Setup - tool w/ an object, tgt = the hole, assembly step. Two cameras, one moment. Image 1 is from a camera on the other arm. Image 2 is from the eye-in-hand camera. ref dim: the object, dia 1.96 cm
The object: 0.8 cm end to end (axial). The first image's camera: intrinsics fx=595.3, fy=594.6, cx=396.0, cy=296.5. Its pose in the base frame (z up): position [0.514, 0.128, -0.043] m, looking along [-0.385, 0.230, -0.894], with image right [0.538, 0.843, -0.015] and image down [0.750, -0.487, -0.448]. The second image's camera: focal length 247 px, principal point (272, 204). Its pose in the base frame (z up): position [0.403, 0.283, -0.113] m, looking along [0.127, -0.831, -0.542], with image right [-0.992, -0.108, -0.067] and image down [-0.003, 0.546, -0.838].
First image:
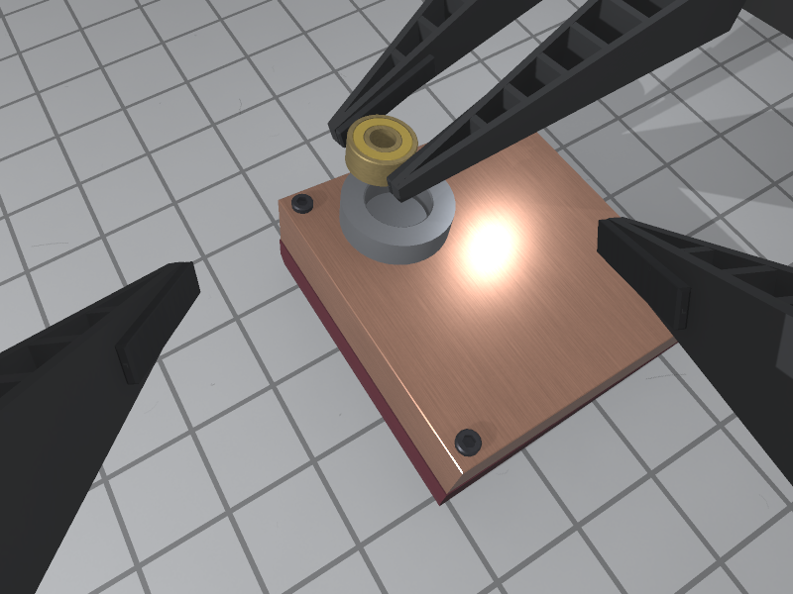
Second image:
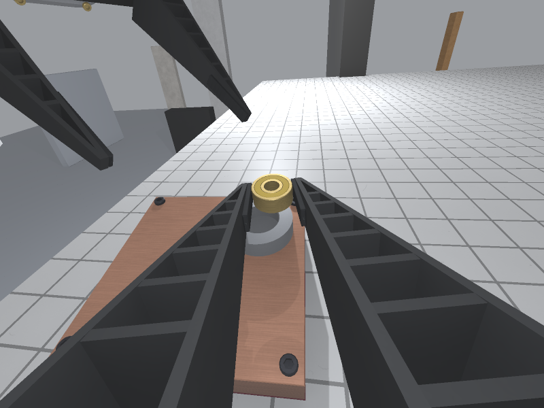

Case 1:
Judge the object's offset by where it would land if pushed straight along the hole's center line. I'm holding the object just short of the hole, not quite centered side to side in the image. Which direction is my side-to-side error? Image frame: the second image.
Rightward.
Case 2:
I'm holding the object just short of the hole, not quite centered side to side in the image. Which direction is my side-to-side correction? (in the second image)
Leftward.
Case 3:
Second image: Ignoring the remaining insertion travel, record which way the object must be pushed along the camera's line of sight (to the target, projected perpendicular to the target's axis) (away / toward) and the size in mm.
Toward, 1 mm
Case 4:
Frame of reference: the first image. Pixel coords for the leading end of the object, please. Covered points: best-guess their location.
(379, 160)
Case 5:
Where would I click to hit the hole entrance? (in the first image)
(398, 199)
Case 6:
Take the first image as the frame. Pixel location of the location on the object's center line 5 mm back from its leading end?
(381, 147)
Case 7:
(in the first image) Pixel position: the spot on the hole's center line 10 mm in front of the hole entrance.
(403, 175)
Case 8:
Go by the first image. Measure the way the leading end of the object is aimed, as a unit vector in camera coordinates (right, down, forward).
[-0.14, 0.53, 0.84]
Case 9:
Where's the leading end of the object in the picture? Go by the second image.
(273, 198)
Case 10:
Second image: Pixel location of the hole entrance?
(259, 218)
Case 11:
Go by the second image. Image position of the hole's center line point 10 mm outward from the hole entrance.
(256, 203)
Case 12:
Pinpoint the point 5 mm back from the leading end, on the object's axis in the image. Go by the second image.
(272, 191)
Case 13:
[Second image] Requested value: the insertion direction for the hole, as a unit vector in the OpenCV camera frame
[0.08, 0.74, 0.67]
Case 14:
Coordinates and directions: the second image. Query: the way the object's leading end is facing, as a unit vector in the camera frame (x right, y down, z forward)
[0.08, 0.72, 0.69]
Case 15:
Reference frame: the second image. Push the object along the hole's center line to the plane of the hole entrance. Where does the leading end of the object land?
(274, 213)
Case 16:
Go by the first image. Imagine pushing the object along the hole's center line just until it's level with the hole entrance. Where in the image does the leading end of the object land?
(376, 185)
